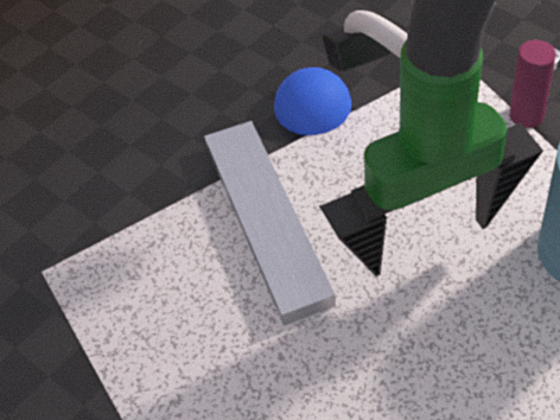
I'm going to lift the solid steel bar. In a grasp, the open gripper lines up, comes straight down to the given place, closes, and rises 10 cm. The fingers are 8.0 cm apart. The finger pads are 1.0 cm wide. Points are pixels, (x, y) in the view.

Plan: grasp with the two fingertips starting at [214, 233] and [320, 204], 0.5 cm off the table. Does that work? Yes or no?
Yes
